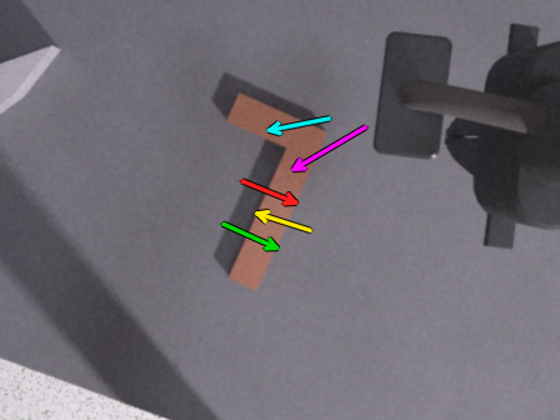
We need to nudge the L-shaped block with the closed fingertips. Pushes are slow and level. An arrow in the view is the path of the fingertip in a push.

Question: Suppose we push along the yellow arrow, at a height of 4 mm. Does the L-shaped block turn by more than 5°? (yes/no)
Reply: yes
